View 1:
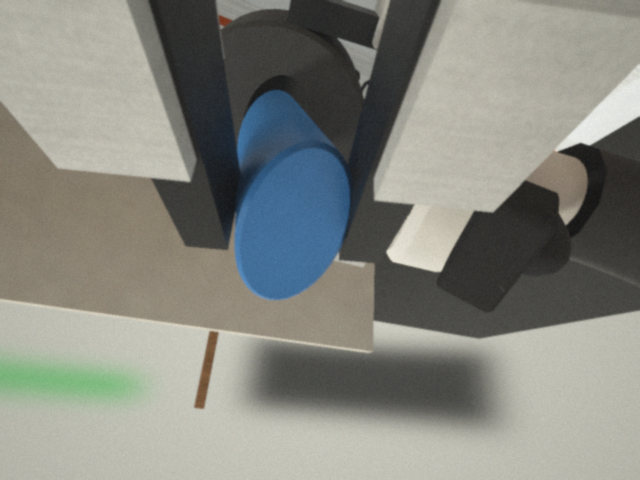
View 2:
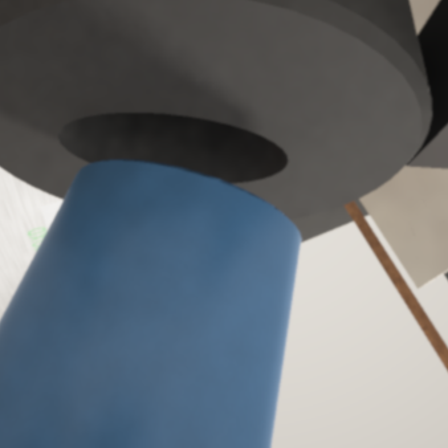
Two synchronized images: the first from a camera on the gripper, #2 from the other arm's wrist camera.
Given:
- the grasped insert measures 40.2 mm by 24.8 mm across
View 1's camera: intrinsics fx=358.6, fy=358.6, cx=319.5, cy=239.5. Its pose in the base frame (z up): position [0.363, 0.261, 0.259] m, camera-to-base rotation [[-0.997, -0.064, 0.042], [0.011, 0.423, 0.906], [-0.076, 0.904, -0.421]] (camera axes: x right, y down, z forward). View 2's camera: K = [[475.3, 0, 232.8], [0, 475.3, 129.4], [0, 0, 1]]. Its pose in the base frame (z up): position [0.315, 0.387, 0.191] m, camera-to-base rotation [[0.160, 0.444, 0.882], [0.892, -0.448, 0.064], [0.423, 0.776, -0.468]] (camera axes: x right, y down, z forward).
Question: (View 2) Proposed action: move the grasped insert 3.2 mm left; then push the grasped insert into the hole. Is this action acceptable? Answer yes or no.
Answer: No. Swing the grasped insert's tail end 12.3° right and 8.0° away from the camera, pivoting on its leading end. Twist it 3.0° clockwise, as seen from its tail end. Then make that move, and guide it straight in.

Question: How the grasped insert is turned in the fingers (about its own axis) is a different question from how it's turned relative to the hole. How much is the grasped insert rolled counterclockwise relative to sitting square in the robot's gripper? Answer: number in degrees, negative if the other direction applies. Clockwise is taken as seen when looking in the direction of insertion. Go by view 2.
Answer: -13.0

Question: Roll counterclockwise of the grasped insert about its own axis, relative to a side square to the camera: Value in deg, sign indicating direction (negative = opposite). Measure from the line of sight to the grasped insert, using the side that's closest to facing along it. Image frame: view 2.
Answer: 1.9
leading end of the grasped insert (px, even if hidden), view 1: (269, 139)
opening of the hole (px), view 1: (274, 123)
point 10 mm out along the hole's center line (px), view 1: (271, 132)
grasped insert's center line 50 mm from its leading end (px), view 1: (280, 179)
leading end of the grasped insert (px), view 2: (190, 206)
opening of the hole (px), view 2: (176, 153)
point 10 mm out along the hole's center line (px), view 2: (172, 204)
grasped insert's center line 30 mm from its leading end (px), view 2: (129, 394)
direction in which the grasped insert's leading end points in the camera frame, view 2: [0.22, -0.75, 0.63]
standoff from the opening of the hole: 9.9 mm
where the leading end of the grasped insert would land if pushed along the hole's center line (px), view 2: (194, 155)
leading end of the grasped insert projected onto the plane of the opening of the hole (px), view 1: (271, 130)

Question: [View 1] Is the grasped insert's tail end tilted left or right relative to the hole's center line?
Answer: right

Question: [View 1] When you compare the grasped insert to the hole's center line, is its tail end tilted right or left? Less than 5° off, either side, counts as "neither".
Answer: right
